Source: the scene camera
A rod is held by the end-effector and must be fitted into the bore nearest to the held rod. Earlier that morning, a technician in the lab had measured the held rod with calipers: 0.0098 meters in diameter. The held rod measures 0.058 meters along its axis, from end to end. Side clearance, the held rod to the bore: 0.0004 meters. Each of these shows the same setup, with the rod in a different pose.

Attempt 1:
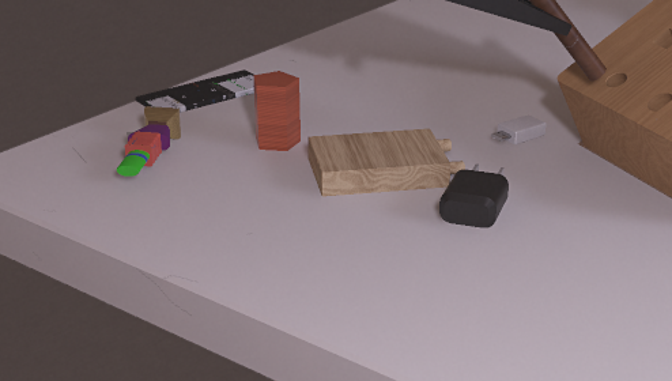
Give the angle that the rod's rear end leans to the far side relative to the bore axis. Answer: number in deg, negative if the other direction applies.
10.0
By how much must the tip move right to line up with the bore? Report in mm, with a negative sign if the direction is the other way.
7.3
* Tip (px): [597, 74]
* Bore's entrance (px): [616, 79]
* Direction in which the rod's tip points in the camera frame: [0.62, 0.64, 0.45]

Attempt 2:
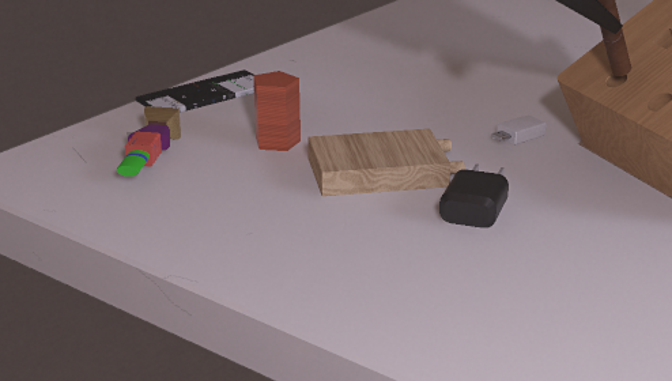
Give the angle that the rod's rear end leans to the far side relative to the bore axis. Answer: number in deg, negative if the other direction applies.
-5.9
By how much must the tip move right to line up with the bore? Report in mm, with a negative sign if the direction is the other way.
-4.1
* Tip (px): [621, 69]
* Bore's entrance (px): [616, 79]
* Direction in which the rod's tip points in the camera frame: [0.31, 0.59, 0.74]

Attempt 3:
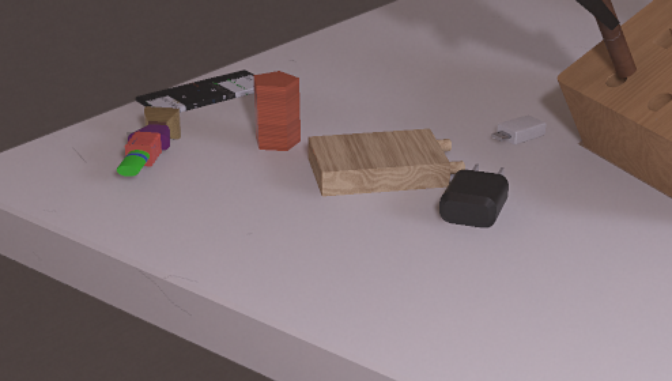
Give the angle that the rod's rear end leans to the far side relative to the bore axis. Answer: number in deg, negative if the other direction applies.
4.8
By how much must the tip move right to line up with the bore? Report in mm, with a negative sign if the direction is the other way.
-6.0
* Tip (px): [626, 71]
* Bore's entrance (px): [616, 79]
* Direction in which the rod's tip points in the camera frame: [0.41, 0.69, 0.59]

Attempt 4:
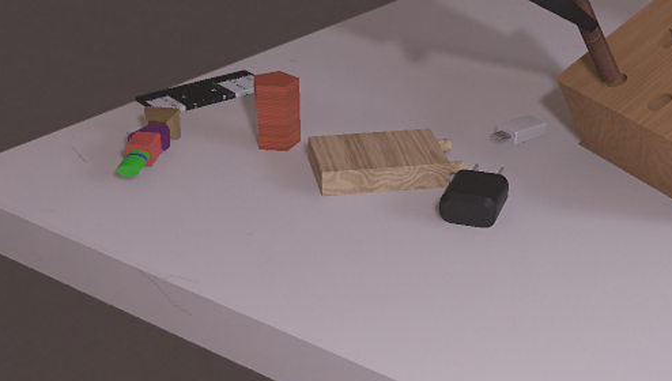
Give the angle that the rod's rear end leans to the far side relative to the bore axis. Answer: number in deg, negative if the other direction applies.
14.5
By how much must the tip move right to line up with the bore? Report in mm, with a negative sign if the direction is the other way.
2.1
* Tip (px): [610, 76]
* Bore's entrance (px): [616, 79]
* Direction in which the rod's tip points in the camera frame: [0.44, 0.78, 0.45]

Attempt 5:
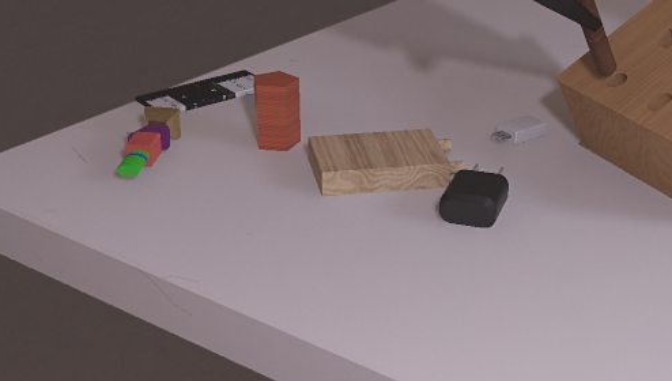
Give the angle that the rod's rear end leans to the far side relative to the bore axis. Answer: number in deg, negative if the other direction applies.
-2.8
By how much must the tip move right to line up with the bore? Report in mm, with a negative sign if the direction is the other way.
2.3
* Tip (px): [607, 68]
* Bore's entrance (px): [616, 79]
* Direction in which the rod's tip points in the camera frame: [0.37, 0.61, 0.70]

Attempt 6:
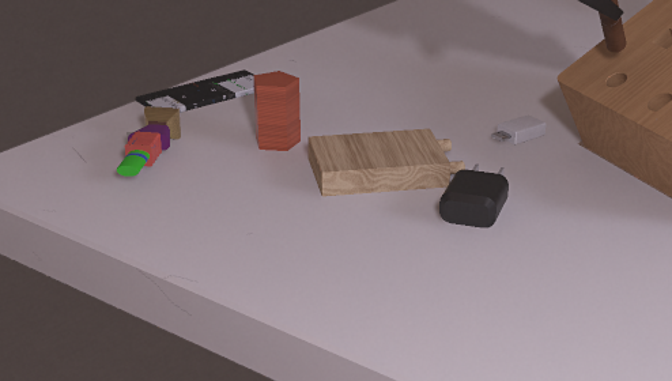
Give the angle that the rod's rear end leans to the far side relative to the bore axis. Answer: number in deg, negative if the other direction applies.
-20.2
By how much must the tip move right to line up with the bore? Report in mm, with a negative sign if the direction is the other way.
-5.8
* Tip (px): [616, 44]
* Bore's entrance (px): [616, 79]
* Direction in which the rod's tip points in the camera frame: [0.27, 0.39, 0.88]

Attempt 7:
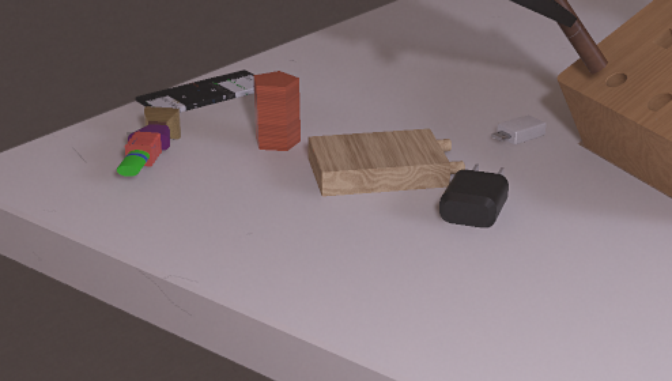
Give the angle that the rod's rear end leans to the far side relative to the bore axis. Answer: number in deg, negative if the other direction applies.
15.8
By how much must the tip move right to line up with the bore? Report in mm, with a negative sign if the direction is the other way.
5.6
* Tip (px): [599, 67]
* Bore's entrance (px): [616, 79]
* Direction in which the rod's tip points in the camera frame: [0.59, 0.71, 0.38]

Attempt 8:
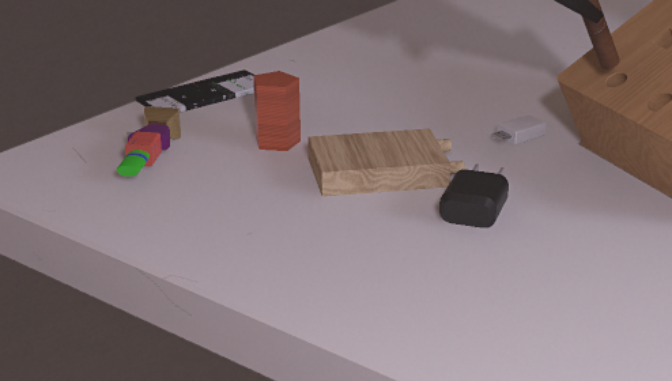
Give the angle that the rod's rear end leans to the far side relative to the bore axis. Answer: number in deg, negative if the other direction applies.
0.0
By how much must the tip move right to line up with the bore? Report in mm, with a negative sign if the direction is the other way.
0.0
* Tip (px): [610, 62]
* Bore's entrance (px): [616, 79]
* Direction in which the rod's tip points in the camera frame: [0.39, 0.64, 0.66]
